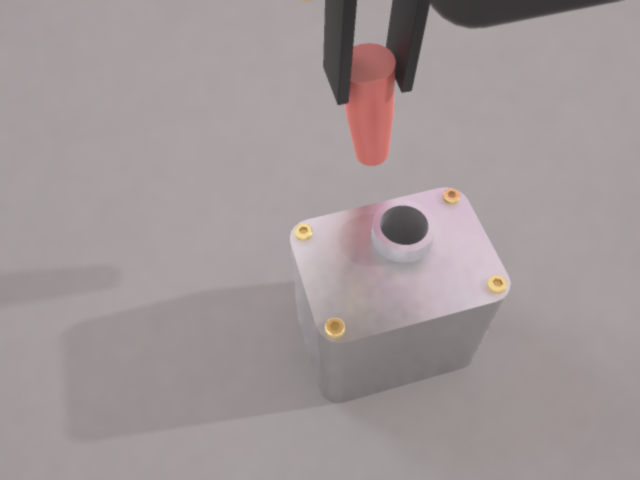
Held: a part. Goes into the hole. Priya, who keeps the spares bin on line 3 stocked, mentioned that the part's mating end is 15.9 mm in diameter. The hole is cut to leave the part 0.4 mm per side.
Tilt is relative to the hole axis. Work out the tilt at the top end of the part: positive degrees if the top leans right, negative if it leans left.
-5°
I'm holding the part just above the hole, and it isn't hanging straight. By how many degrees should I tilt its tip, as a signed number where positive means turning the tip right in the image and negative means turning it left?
-5°
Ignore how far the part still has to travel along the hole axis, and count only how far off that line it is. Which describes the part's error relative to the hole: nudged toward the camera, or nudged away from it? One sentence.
It's nudged away from the camera.
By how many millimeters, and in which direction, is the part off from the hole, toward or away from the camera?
27.9 mm away from the camera
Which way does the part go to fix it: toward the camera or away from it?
Toward the camera, 27.9 mm.
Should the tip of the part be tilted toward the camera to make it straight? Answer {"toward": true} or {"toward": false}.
{"toward": true}
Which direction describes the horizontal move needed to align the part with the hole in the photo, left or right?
Right
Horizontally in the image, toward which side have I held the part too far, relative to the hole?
The left.
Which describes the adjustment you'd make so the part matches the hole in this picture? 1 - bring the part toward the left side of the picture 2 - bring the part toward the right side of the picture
2
